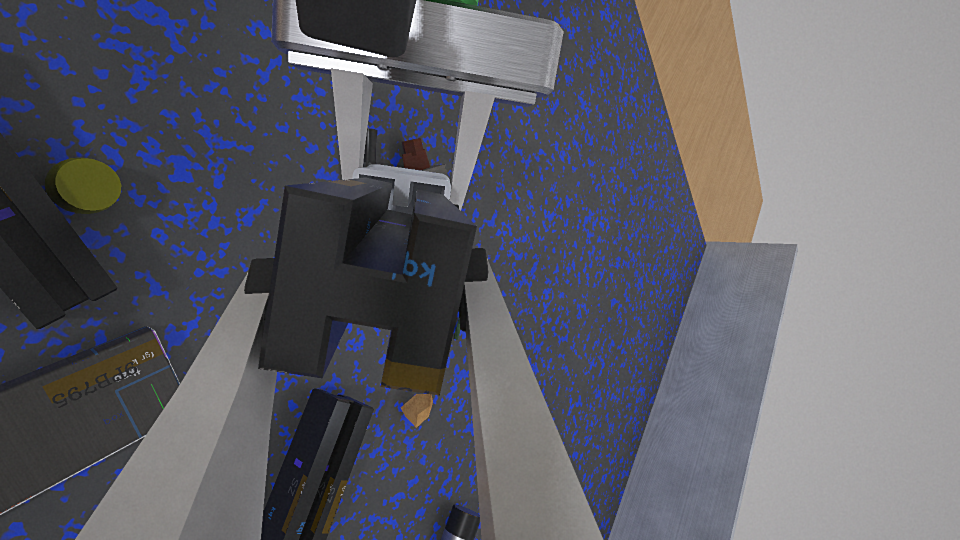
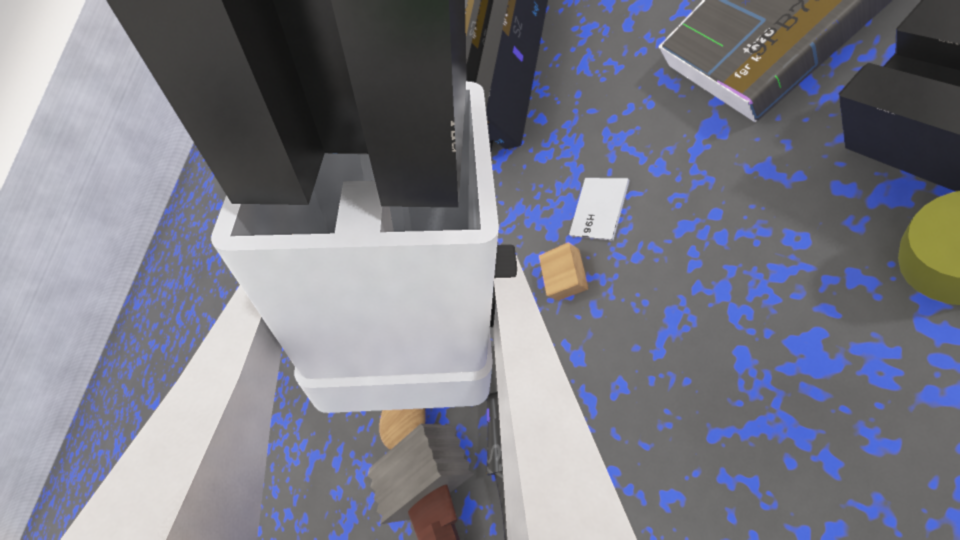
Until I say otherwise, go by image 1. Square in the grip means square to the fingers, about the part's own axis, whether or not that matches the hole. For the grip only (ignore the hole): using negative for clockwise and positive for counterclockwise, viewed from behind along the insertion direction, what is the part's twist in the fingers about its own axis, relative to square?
-14°

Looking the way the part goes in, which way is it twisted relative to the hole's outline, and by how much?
Clockwise, 4°

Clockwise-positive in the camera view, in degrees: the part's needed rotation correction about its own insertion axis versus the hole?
-4°

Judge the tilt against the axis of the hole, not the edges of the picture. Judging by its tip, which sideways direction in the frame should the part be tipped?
Right

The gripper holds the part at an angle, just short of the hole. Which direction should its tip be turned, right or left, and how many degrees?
Right, 2 degrees

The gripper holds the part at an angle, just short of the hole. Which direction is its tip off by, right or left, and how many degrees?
Left, 2 degrees
